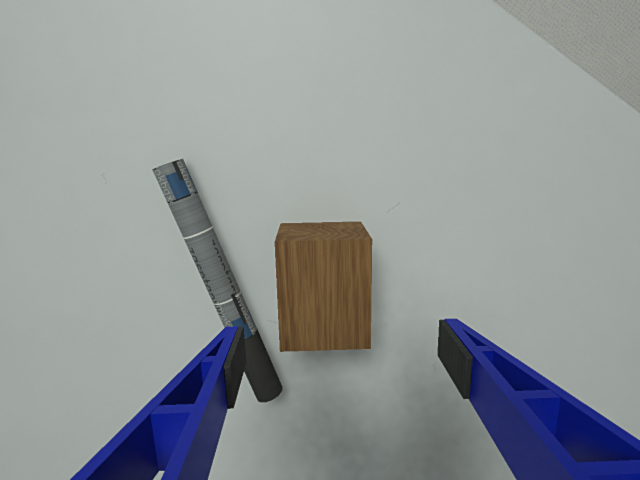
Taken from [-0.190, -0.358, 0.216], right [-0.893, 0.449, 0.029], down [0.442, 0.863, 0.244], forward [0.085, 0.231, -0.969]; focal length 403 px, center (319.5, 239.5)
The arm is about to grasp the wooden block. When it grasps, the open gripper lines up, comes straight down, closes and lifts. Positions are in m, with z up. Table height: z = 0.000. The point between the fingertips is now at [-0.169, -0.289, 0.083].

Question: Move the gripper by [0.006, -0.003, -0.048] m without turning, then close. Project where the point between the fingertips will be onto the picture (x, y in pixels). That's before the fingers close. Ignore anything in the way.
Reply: [320, 292]

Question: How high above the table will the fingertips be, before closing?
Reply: 0.035 m

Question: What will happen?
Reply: It's held firmly, and lifts cleanly.

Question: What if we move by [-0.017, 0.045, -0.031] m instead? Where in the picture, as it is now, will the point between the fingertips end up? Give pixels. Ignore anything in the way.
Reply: [412, 371]
